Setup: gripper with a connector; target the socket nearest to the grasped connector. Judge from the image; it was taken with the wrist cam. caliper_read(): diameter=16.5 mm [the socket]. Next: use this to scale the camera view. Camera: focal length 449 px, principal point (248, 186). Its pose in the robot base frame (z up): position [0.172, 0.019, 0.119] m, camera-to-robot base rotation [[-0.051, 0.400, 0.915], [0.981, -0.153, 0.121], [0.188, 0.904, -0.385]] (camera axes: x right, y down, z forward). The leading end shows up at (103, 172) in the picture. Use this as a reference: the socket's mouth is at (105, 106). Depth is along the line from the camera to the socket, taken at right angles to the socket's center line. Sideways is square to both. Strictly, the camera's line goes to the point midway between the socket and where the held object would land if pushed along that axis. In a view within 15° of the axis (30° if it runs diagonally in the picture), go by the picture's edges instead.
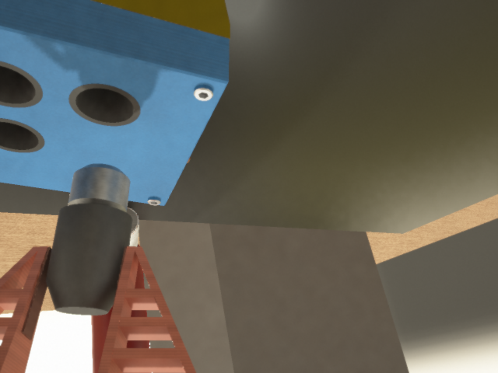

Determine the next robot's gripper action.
Swing the connector's tail end 2° to the near side, pivoting on its leading end. Move the connector 0.0025 m left and 0.0079 m to the near side. Then slide it straight in.
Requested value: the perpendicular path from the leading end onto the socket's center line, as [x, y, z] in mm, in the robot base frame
[-8.3, 0.1, -0.5]
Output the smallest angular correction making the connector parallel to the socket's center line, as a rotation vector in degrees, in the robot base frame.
[0, -2, 0]
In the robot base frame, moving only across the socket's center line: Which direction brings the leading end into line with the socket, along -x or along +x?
-x
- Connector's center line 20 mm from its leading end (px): (93, 237)
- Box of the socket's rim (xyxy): [75, 88, 134, 122]
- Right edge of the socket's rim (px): (133, 112)
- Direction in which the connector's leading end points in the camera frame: [0.00, -0.91, 0.42]
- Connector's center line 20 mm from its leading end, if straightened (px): (93, 236)
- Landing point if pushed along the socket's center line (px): (111, 122)
